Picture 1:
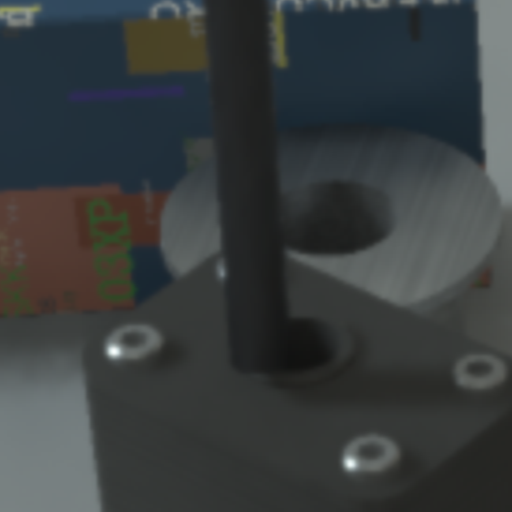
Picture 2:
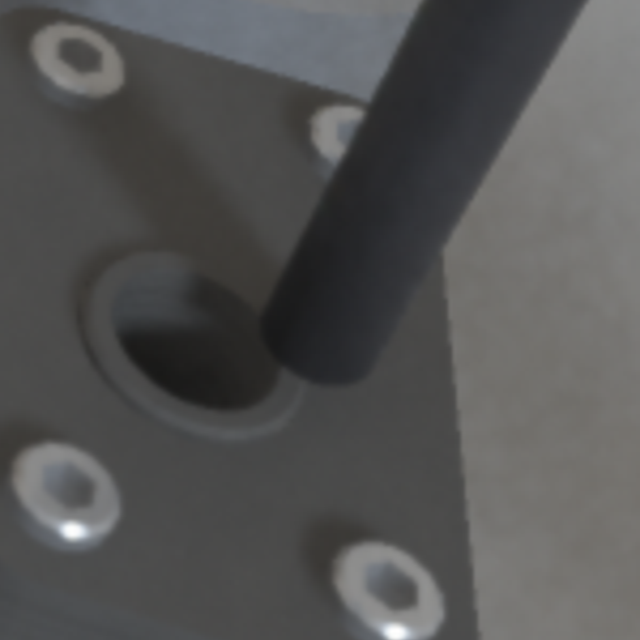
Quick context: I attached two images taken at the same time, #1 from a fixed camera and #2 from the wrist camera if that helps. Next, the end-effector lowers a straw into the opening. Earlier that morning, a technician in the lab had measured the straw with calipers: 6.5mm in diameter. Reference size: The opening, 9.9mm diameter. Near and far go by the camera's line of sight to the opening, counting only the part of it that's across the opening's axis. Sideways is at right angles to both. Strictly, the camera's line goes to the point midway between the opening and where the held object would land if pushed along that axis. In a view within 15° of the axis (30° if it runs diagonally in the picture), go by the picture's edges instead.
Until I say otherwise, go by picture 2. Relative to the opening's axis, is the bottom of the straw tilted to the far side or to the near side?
Far side
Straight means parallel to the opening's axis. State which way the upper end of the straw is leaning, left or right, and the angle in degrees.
Left, 4 degrees
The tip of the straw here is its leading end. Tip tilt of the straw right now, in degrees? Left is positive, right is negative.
-4°
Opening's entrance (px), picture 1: [295, 344]
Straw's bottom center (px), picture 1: [261, 360]
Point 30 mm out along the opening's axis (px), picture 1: [273, 107]
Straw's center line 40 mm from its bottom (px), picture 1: [235, 5]
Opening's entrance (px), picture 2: [195, 338]
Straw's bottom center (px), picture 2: [319, 336]
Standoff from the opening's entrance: 2.1 mm
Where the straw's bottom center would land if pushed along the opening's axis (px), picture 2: [303, 357]
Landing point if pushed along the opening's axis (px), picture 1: [262, 376]
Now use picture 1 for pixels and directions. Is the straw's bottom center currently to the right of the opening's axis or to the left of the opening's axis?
Left
